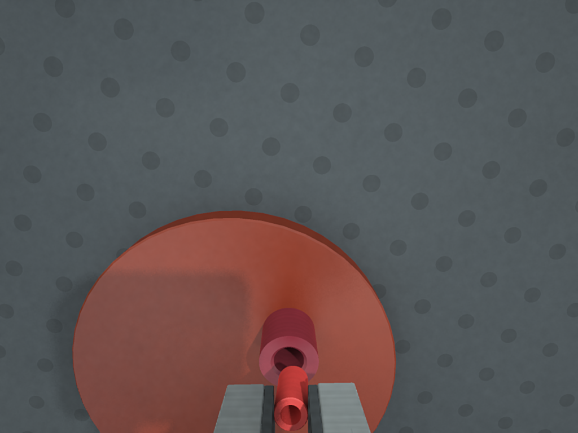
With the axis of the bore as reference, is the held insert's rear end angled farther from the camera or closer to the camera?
closer

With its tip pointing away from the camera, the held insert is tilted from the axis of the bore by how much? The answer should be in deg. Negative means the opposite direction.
+12

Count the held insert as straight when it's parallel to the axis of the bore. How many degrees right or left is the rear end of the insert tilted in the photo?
3° left.

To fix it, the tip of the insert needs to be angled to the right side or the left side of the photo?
It needs to be angled to the left side.

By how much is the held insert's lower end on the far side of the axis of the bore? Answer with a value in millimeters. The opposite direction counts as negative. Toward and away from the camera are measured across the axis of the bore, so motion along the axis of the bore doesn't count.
-2

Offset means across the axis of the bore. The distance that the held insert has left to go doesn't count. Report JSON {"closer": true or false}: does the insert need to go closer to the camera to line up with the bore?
{"closer": false}

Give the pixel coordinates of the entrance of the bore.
x=288, y=362

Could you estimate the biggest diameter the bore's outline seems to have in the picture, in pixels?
31 px

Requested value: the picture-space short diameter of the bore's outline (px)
26 px

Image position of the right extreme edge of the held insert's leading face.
x=308, y=380

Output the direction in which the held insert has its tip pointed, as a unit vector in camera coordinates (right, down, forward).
[0.05, -0.06, 1.00]

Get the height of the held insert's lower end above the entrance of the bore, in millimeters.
10 mm

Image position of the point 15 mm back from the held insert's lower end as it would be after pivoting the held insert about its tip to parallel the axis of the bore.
x=294, y=425

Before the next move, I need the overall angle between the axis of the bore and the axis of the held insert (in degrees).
12°
